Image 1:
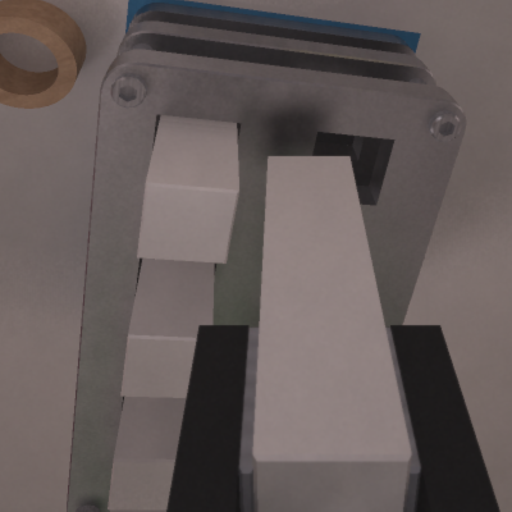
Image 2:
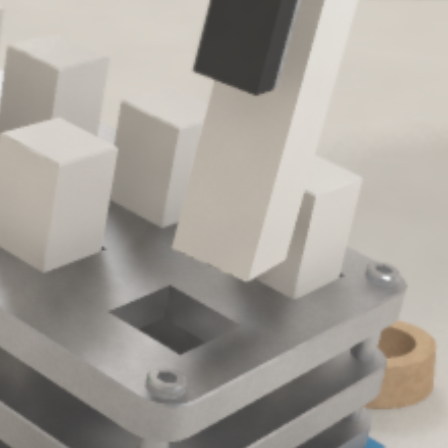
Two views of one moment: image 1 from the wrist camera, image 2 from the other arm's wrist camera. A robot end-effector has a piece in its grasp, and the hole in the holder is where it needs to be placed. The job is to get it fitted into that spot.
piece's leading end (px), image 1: (308, 189)
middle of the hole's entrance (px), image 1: (348, 169)
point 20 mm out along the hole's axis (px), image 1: (372, 236)
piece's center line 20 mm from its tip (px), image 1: (313, 268)
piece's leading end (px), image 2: (228, 255)
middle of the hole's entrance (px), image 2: (175, 318)
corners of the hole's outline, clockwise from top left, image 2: (107, 311), (170, 285), (241, 325), (180, 355)
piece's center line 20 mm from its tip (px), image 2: (257, 150)
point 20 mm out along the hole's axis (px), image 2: (194, 215)
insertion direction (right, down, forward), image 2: [-0.17, 0.91, 0.38]
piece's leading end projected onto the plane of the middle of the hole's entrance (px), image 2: (218, 305)
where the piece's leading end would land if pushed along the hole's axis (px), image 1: (301, 159)

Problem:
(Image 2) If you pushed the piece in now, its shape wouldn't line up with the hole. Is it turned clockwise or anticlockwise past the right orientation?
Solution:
It's turned anticlockwise past it.

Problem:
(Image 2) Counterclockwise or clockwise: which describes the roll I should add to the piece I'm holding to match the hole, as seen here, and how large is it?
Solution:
Clockwise, 10.2°.

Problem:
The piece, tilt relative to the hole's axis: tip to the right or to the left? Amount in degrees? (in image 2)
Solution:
3.2° left

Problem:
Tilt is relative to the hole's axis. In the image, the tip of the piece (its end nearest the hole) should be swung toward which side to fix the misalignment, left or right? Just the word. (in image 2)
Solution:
right

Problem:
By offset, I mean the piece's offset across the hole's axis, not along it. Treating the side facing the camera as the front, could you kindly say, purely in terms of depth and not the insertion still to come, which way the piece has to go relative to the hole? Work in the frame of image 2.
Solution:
Toward the front

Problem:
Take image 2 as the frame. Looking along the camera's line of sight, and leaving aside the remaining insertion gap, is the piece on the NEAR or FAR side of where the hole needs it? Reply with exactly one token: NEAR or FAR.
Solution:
FAR

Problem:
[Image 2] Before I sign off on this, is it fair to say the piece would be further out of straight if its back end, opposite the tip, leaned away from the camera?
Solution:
Yes
